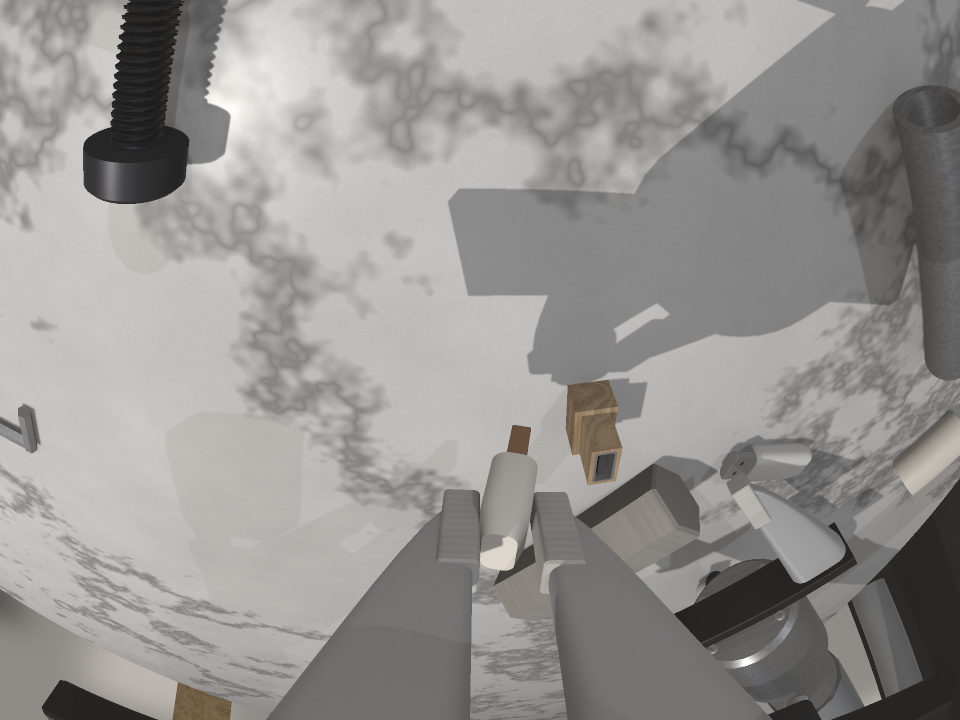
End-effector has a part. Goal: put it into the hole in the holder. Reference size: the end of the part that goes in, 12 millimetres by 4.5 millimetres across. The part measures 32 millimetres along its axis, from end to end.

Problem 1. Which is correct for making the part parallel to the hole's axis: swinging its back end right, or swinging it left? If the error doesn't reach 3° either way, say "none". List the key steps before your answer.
Tip at [519, 443]
30 mm back along its center line: [499, 545]
If it were straight, that would be at [537, 554]
The difference has a component of 32.0 px left
At about 4.88 px/mm, that's 32.0 / 4.88 = 6.6 mm
Its back end leans asin(6.6 / 30) = 13° that way, so its tip points right
Final answer: right
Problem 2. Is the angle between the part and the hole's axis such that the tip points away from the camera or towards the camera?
away
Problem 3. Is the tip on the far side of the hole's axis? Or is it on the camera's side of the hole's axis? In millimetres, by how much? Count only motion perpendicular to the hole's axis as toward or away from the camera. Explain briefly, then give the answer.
Tip at [519, 443], hole at [604, 467]
Gap along the axis ≈ 2.2 mm
Pushed straight in, it lands at [518, 436]
Its miss has a component of 50.3 px towards the camera
Scale that way ≈ 2.22 px/mm
Offset = 50.3 / 2.22 = 22.7 mm
Final answer: 22.7 mm to the camera's side
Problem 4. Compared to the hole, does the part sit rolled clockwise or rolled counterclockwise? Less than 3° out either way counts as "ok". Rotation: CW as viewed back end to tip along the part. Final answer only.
clockwise
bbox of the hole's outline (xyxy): [594, 452, 615, 481]
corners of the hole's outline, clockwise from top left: [597, 455], [615, 452], [610, 478], [594, 481]
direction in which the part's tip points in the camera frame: [0.19, -0.56, 0.80]
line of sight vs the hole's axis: 57°
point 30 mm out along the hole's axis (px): [630, 563]
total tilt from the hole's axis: 16°
